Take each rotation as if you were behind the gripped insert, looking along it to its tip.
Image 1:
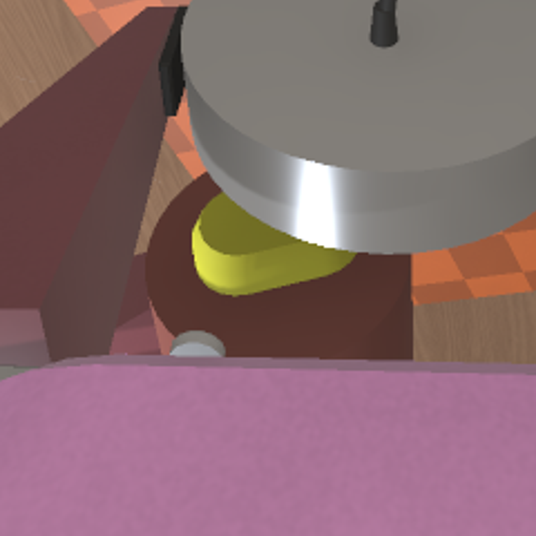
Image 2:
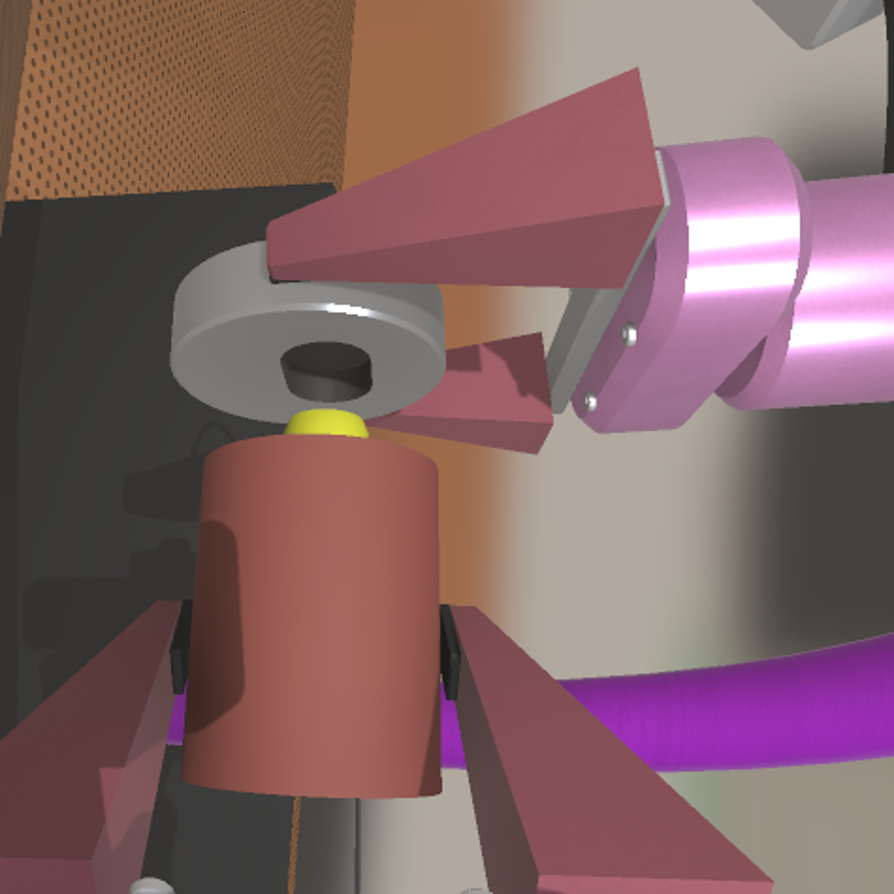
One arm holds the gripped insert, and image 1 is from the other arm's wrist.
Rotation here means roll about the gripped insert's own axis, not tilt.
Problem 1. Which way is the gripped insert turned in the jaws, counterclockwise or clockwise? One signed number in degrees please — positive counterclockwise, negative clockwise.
-11
